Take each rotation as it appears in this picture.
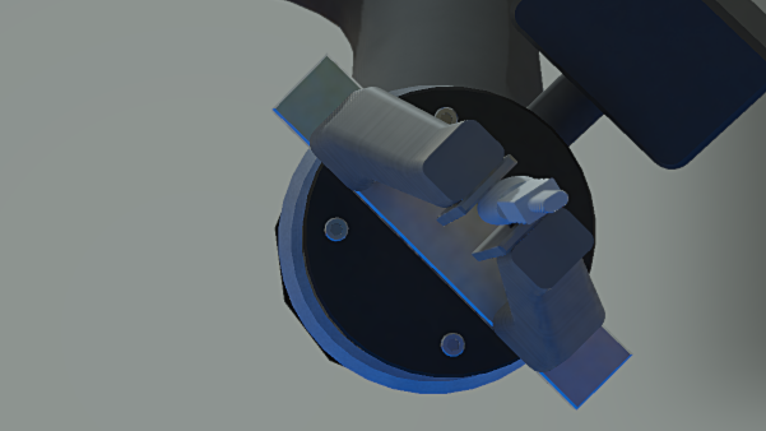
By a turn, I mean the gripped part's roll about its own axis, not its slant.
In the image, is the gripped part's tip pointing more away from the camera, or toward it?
toward

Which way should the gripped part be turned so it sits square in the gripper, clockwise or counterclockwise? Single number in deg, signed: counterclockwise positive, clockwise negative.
13
